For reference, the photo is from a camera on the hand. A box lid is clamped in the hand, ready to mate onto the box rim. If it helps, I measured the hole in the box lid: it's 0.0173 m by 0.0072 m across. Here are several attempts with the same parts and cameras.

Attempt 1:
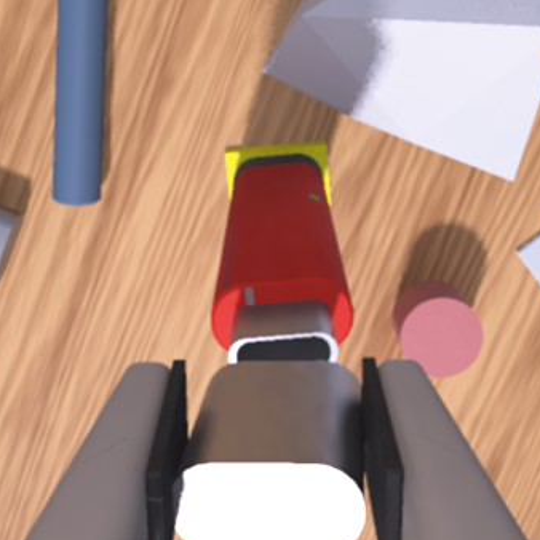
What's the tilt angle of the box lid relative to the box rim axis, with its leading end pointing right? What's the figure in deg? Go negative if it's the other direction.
+6
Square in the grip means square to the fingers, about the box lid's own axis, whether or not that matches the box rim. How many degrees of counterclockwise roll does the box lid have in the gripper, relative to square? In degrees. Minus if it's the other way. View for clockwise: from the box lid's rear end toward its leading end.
+3
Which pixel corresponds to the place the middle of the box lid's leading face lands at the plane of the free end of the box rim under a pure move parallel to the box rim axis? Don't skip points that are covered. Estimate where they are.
(283, 357)

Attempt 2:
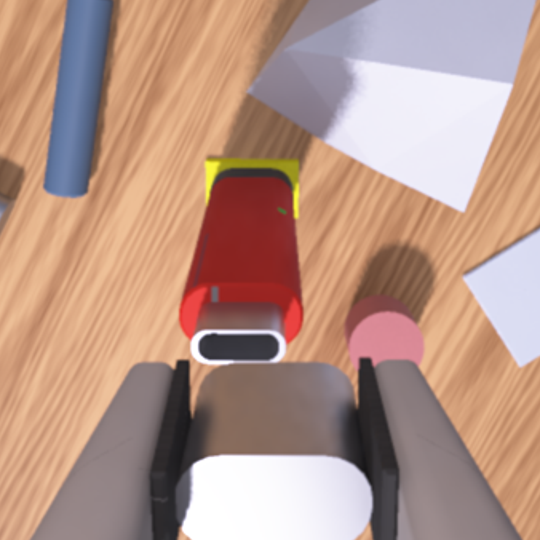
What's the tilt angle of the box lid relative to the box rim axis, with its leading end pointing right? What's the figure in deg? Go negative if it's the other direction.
+1
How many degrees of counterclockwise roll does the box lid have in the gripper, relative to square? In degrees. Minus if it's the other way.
0
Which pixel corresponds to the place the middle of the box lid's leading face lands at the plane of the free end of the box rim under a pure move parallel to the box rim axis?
(275, 308)

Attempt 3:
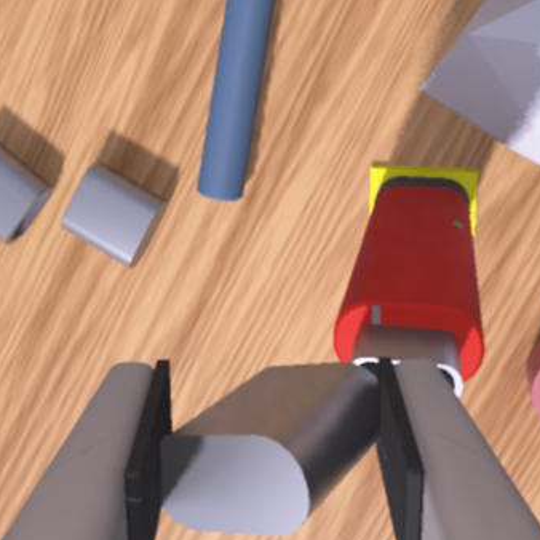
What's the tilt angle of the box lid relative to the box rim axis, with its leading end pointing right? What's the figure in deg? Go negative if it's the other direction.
+19
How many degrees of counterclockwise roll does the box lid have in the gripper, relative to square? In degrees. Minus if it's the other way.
+15
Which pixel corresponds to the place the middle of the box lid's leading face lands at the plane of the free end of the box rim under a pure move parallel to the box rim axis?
(325, 376)

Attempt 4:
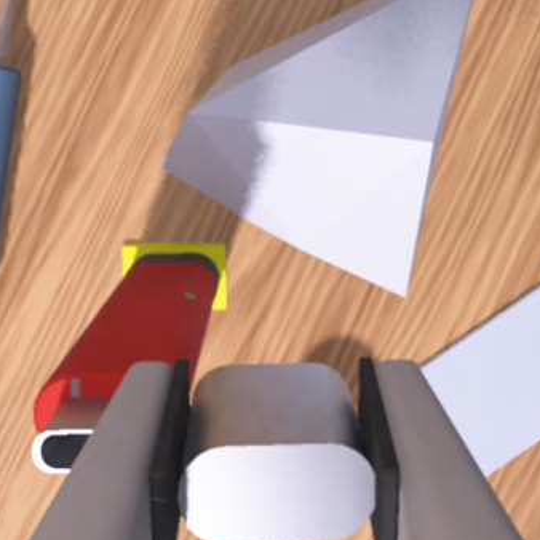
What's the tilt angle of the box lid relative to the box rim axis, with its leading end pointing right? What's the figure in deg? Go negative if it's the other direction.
-3
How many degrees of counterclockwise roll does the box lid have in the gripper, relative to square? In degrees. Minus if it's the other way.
0
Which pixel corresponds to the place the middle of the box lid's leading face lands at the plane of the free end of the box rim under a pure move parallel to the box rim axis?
(271, 386)

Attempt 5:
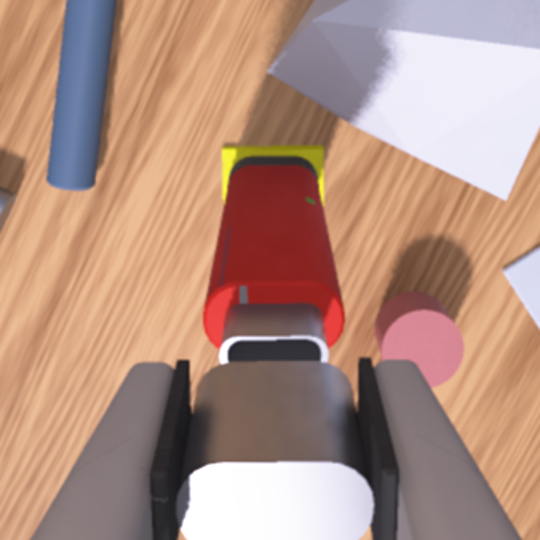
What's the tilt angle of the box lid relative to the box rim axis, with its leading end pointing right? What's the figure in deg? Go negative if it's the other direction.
0
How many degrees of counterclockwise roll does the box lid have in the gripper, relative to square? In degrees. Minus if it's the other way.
0
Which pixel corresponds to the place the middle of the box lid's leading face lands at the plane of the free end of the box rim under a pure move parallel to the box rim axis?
(274, 355)

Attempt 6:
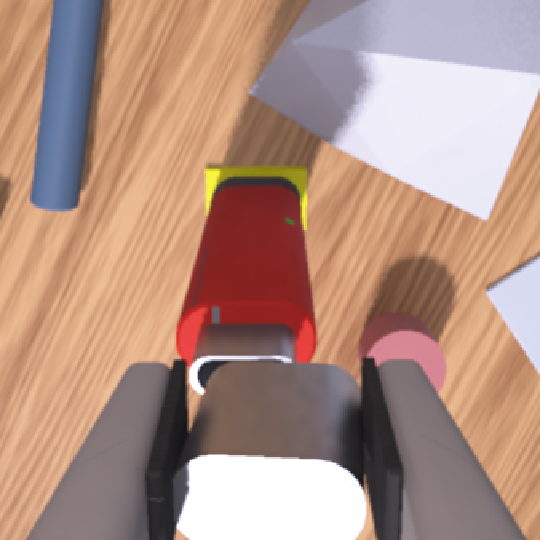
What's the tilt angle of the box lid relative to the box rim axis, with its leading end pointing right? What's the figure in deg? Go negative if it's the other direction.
+6
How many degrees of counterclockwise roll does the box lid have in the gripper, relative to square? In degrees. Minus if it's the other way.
0
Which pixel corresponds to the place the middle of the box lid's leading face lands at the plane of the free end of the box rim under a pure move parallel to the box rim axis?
(282, 358)

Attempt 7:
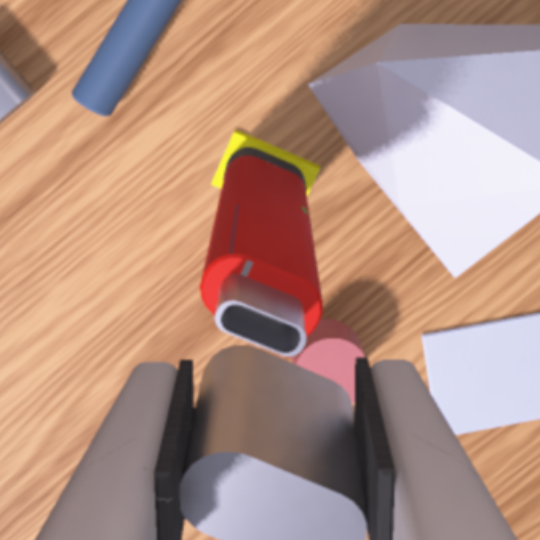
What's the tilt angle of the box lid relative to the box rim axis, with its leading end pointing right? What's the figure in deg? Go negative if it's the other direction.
+2
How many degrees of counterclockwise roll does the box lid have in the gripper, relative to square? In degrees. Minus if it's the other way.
-26
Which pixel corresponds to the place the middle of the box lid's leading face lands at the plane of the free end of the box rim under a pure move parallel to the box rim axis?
(276, 308)

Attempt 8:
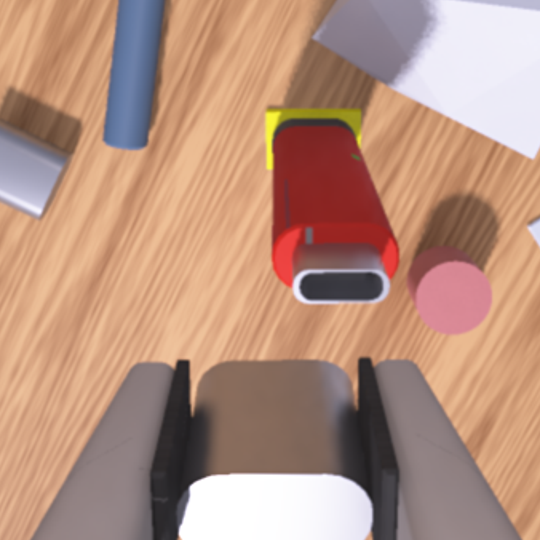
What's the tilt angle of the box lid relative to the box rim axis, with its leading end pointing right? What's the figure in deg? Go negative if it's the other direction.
0
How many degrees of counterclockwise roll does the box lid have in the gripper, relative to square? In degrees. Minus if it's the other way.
0
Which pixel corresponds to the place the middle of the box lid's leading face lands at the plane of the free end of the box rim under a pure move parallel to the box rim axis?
(274, 302)
